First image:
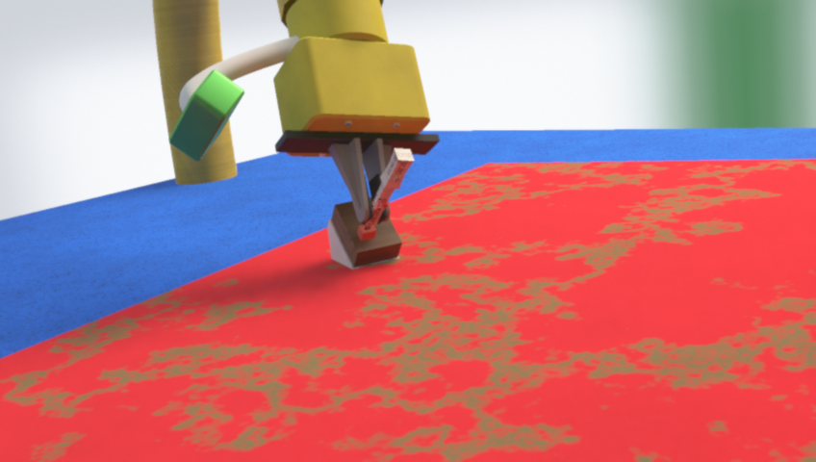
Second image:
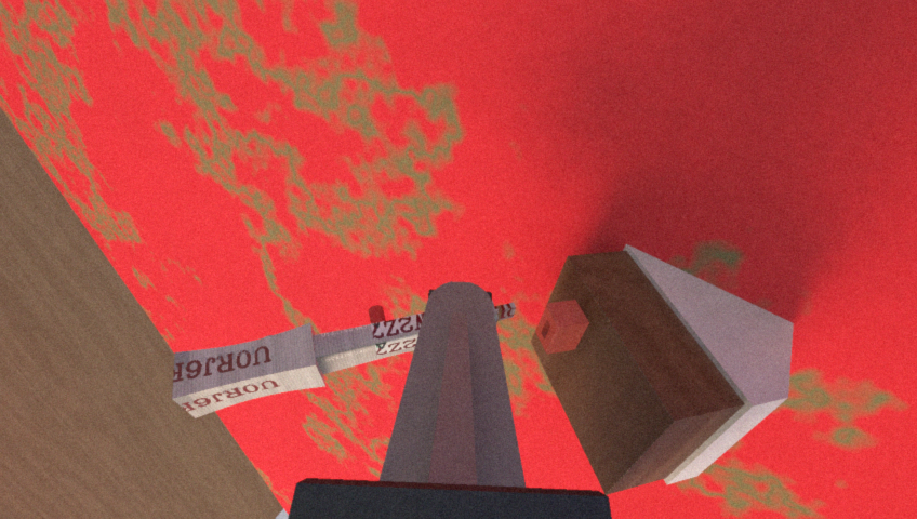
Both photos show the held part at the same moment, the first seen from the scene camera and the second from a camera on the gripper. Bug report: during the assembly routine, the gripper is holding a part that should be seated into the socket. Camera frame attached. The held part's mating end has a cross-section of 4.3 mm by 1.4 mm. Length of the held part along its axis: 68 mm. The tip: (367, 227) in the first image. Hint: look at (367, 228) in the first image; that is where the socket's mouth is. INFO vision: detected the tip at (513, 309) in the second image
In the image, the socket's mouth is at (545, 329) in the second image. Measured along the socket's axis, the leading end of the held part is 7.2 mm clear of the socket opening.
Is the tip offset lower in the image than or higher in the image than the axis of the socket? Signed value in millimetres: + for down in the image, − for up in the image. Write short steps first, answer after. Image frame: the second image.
Tip at (513, 309), socket at (545, 329)
Gap along the axis ≈ 7.2 mm
Pushed straight in, it lands at (542, 305)
Its miss has a component of 23.4 px up in the image
Scale that way ≈ 4.51 px/mm
Offset = 23.4 / 4.51 = 5.2 mm
Answer: -5.2

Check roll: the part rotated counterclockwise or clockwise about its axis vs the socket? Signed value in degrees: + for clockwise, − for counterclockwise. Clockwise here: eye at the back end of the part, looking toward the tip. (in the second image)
8

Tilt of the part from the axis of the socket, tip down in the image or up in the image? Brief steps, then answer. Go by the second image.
Tip at (513, 309)
50 mm back along its center line: (278, 364)
If it were straight, that would be at (270, 341)
The difference has a component of 23.9 px down in the image
At about 5.23 px/mm, that's 23.9 / 5.23 = 4.6 mm
Its back end leans asin(4.6 / 50) = 5° that way, so its tip points up in the image
Answer: up

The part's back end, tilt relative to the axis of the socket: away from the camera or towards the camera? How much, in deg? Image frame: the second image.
away, 9°

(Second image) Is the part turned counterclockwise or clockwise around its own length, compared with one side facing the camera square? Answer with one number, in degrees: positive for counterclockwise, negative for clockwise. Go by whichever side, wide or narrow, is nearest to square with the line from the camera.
28
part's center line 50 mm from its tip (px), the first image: (394, 174)
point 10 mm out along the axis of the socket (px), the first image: (370, 218)
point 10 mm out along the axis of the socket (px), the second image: (505, 335)
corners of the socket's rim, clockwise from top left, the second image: (547, 318), (550, 325), (544, 339), (541, 332)
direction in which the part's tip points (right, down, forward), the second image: [0.96, -0.20, 0.19]
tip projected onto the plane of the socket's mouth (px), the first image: (365, 234)

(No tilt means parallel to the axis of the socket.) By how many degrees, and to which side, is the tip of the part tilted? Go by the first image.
9° to the left

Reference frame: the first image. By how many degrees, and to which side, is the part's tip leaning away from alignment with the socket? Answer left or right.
9 degrees, left
